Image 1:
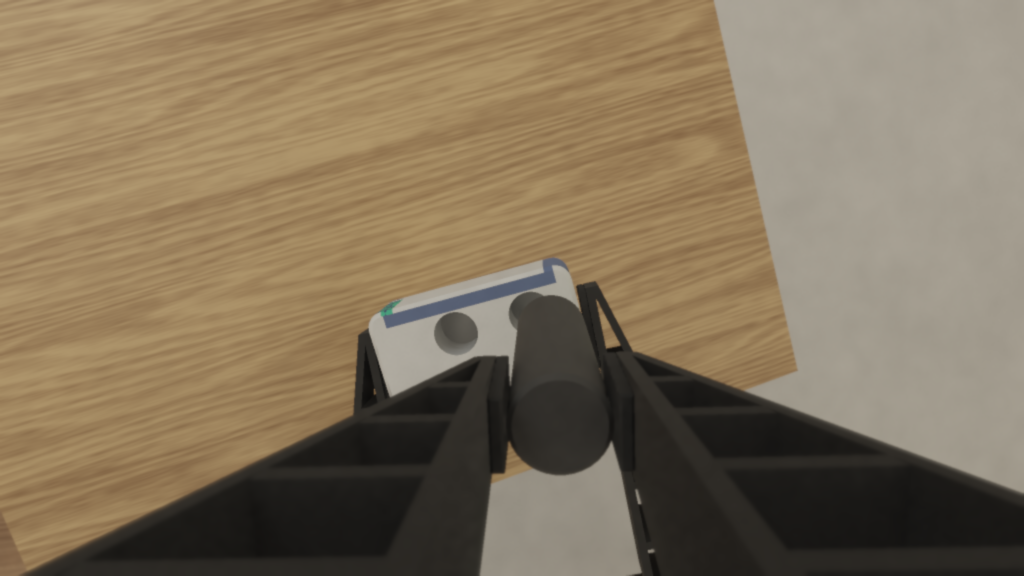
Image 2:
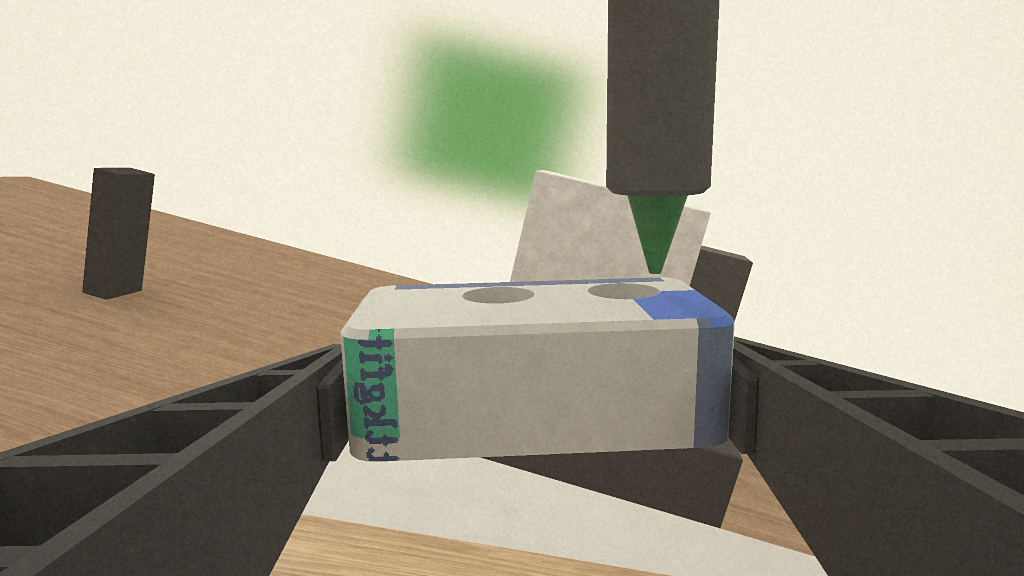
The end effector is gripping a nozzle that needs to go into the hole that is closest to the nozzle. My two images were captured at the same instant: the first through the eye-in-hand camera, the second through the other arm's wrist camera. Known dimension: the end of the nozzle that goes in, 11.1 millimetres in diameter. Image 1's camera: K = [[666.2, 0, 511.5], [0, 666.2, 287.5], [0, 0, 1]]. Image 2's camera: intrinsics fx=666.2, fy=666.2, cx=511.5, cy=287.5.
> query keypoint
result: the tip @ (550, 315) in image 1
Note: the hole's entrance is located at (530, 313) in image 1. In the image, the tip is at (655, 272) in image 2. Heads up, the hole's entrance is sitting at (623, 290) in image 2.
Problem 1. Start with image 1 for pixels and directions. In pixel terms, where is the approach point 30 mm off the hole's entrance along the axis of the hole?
(529, 336)

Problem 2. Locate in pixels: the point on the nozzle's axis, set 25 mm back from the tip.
(551, 336)

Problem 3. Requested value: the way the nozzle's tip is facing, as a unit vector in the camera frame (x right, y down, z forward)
[0.04, -0.18, 0.98]

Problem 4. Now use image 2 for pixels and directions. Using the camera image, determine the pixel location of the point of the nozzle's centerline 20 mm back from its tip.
(658, 163)

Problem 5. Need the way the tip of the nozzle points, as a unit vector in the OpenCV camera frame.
[0.02, 0.97, 0.24]

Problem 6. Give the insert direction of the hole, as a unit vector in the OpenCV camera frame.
[0.02, 0.98, 0.22]

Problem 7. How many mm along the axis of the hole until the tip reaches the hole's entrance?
3.6 mm

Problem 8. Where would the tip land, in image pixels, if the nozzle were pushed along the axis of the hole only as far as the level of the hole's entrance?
(654, 291)

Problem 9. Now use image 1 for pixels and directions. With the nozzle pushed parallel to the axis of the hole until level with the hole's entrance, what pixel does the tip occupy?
(549, 313)

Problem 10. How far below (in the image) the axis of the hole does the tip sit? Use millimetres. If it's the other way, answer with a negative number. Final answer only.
-0.2

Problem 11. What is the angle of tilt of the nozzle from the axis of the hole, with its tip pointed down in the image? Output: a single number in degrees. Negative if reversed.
-1

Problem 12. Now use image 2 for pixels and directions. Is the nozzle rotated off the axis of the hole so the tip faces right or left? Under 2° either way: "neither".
neither
